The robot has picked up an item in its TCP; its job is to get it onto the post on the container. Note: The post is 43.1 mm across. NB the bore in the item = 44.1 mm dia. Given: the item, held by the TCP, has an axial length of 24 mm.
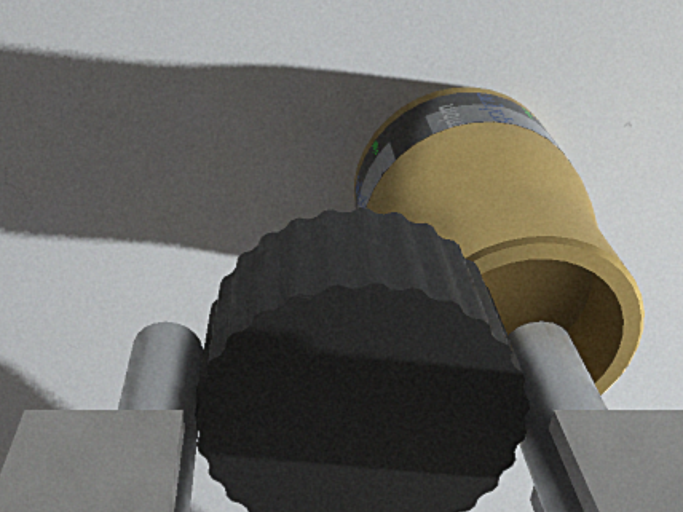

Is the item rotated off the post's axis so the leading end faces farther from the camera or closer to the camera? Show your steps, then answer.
If it were straight, the item would be seen about 36° from end-on
It's seen about 33° from end-on
Its tail end leans 36 - 33 = 3° closer to the camera, so its leading end points farther from the camera
Final answer: farther
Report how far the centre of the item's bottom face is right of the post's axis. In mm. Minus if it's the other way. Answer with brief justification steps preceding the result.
Leading end at (349, 339), post at (522, 344)
Gap along the axis ≈ 5.2 mm
Pushed straight on, it lands at (347, 322)
Its miss has a component of 162.0 px left
Scale that way ≈ 5.71 px/mm
Offset = 162.0 / 5.71 = 28.4 mm
Final answer: -28.4
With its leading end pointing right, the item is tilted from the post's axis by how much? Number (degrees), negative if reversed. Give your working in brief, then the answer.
Leading end at (349, 339)
20 mm back along its center line: (357, 411)
If it were straight, that would be at (360, 415)
The difference has a component of 1.8 px left
At about 6.59 px/mm, that's 1.8 / 6.59 = 0.3 mm
Its tail end leans asin(0.3 / 20) = 1° that way, so its leading end points right
Final answer: 1
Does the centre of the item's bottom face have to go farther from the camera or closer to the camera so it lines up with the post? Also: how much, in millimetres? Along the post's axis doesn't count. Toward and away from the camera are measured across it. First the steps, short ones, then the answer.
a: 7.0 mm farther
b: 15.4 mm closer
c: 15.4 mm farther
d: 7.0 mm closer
Leading end at (349, 339), post at (522, 344)
Gap along the axis ≈ 5.2 mm
Pushed straight on, it lands at (347, 322)
Its miss has a component of 69.1 px closer to the camera
Scale that way ≈ 4.5 px/mm
Offset = 69.1 / 4.5 = 15.4 mm
Final answer: c
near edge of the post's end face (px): (501, 249)
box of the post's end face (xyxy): [408, 243, 640, 429]
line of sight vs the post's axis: 39°
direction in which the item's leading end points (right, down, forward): [0.03, -0.55, 0.84]
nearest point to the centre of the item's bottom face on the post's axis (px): (530, 361)
